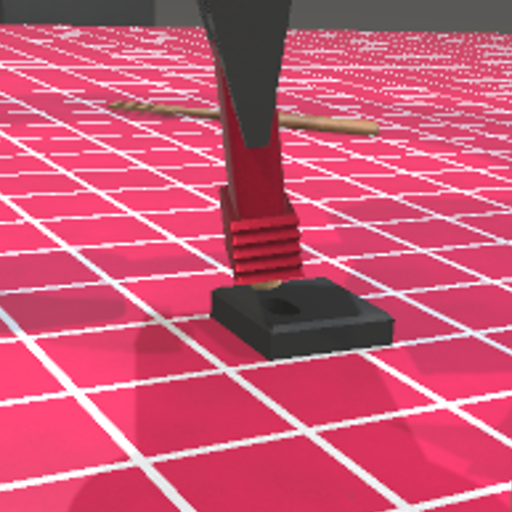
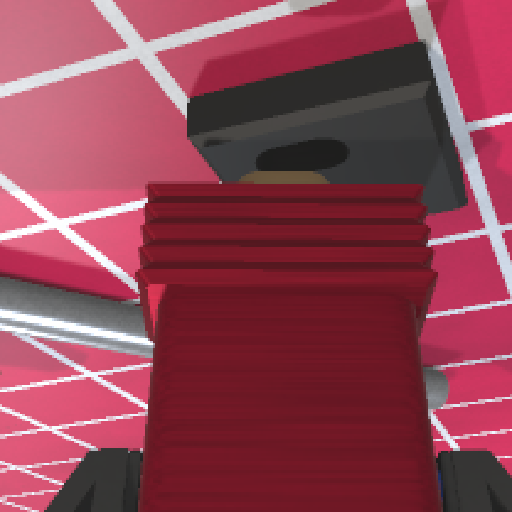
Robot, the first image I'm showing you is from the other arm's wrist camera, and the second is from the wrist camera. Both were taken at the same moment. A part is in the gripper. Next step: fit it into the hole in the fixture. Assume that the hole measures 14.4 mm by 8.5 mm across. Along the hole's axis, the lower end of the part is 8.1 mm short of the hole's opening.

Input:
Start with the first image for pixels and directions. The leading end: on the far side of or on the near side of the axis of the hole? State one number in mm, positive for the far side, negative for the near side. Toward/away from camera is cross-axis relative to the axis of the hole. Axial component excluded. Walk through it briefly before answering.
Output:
The first image: leading end at (264, 280), hole at (279, 306)
The second image: leading end at (283, 188), hole at (302, 158)
Let g be the gap along the axis, d the offset away from the first image's camera, and s the offset to the right in the first image
s ≈ -4.1 mm
In the first image it looks 6.4 mm out along the axis: 0.95 g + 0.31 d = 6.4
In the second image it looks -2.9 mm across the axis (right is positive): 0.97 d - 0.23 s = -2.9
Solving: g = 8.0 mm, d = -4.0 mm
Answer: -4.0
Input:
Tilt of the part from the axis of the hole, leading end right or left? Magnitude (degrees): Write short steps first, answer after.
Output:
Leading end at (264, 280)
30 mm back along its center line: (252, 164)
If it were straight, that would be at (271, 162)
The difference has a component of 17.9 px left
At about 4.13 px/mm, that's 17.9 / 4.13 = 4.3 mm
Its tail end leans asin(4.3 / 30) = 8° that way, so its leading end points right
Answer: Right, 8 deg
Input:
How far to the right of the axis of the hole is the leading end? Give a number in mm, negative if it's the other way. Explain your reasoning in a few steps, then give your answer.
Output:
Leading end at (264, 280), hole at (279, 306)
Gap along the axis ≈ 8.1 mm
Pushed straight in, it lands at (263, 310)
Its miss has a component of 16.0 px left
Scale that way ≈ 3.89 px/mm
Offset = 16.0 / 3.89 = 4.1 mm
Answer: -4.1
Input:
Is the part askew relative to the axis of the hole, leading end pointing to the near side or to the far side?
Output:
Far side
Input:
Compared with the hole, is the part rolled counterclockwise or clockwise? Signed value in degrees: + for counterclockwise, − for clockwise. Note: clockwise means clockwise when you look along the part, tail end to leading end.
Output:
-20
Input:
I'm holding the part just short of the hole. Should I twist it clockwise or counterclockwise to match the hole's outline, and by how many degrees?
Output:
Counterclockwise, 20 degrees.
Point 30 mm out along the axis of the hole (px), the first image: (286, 192)
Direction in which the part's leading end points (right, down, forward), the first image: [0.08, 0.91, 0.41]
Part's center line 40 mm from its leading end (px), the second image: (288, 467)
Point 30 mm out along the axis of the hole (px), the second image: (315, 348)
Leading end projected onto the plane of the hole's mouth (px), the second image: (280, 141)
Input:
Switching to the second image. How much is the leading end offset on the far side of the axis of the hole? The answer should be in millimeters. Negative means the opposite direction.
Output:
-4.9
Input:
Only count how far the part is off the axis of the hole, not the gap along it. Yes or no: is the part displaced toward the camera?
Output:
Yes
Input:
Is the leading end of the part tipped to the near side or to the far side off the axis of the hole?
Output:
Far side
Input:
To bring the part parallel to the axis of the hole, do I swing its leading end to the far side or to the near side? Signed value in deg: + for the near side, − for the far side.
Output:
9
